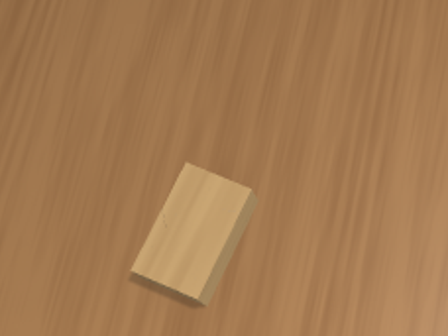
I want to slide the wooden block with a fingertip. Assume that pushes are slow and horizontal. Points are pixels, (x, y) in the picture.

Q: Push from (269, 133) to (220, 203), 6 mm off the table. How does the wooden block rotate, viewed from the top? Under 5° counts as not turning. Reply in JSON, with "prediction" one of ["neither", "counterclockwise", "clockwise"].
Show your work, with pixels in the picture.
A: In the picture, it goes mostly down.
The center of mass is at (196, 234).
The push's line passes through the center of mass.
Pushing down, through the center of mass, slides it with almost no turn.
Answer: {"prediction": "neither"}
